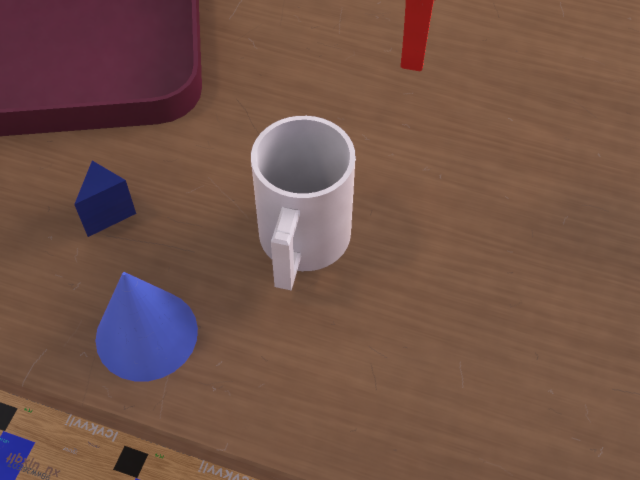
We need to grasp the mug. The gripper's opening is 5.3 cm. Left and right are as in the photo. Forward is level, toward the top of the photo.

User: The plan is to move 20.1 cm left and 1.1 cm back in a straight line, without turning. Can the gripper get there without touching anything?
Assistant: Yes
